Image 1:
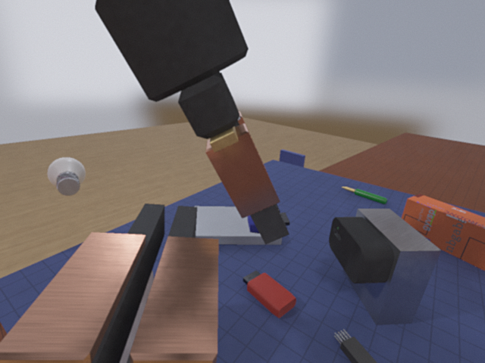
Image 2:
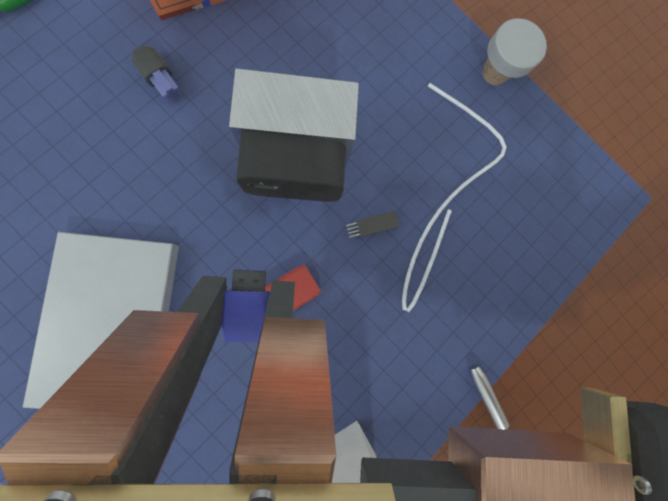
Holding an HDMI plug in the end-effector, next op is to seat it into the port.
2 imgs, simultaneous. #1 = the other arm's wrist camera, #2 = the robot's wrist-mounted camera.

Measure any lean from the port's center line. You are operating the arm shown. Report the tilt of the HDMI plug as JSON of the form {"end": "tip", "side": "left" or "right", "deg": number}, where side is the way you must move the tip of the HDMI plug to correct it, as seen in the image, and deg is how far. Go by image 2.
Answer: {"end": "tip", "side": "right", "deg": 2}

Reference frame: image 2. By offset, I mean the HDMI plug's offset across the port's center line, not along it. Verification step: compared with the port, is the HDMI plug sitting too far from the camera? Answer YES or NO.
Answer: NO

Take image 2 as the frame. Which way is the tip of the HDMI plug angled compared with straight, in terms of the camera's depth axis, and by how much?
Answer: Toward the camera, 5°

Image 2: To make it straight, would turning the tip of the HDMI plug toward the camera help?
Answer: No

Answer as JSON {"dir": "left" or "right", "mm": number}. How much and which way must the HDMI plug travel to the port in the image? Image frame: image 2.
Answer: {"dir": "right", "mm": 2}
